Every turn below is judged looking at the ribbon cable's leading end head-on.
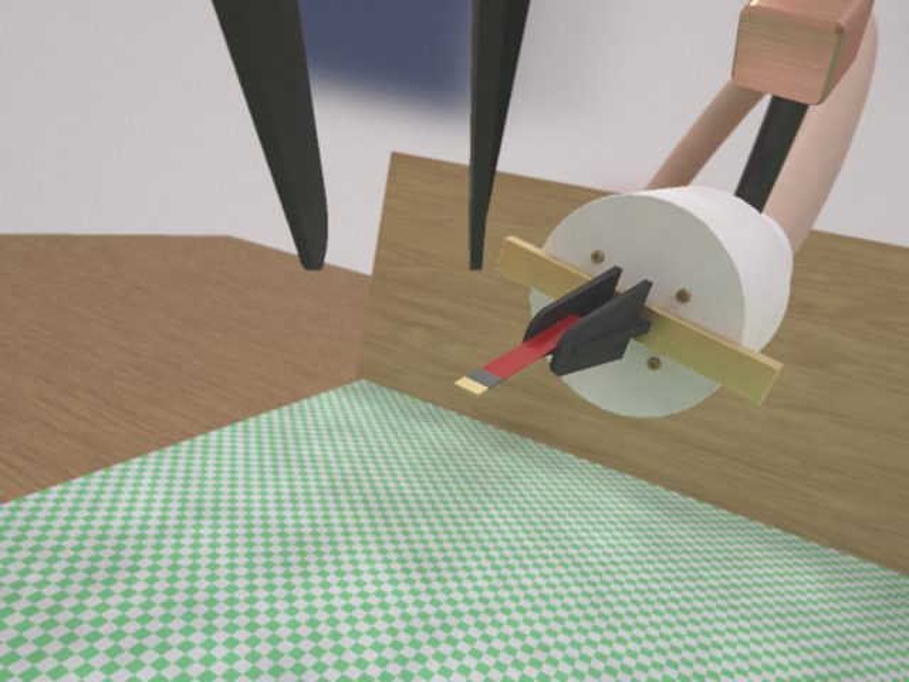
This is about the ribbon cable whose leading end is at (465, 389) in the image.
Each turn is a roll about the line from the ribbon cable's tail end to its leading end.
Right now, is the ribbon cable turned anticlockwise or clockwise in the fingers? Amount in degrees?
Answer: anticlockwise, 12°
